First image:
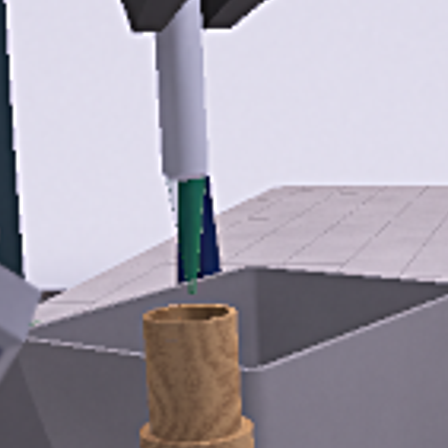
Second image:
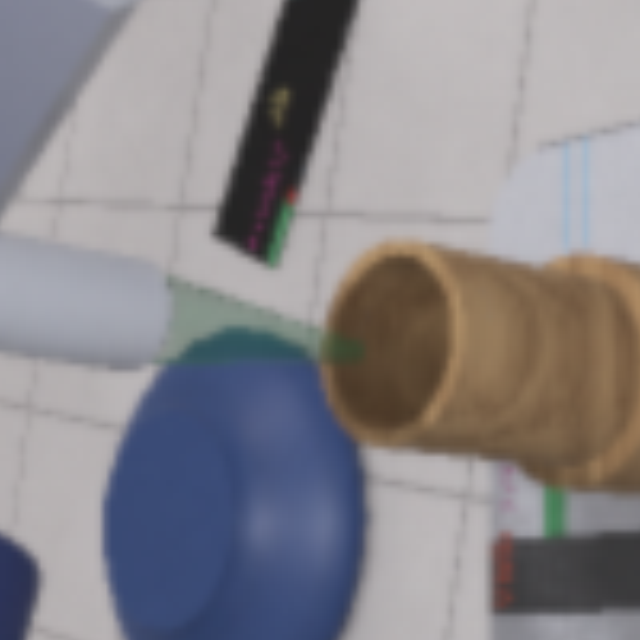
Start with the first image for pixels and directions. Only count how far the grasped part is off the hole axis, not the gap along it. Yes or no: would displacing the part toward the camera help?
No

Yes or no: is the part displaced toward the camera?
Yes
